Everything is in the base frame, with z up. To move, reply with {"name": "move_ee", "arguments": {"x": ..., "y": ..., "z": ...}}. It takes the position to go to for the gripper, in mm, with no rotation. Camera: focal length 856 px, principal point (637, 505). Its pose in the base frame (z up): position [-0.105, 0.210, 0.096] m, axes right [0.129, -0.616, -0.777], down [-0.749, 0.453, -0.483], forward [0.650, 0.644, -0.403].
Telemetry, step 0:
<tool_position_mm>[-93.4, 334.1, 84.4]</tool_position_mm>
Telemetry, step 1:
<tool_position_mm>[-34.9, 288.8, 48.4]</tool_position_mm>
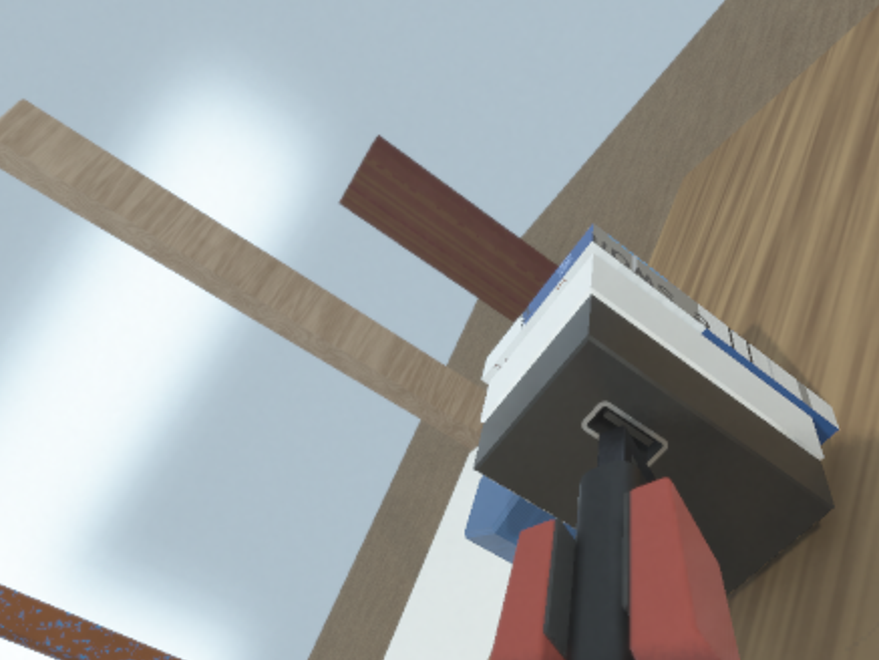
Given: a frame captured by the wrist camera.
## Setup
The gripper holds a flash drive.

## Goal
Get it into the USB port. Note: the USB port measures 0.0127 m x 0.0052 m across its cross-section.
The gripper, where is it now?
[-34.9, 288.8, 48.4]
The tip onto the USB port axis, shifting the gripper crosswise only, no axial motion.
{"name": "move_ee", "arguments": {"x": -35.1, "y": 289.6, "z": 48.3}}
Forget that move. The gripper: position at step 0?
[-93.4, 334.1, 84.4]
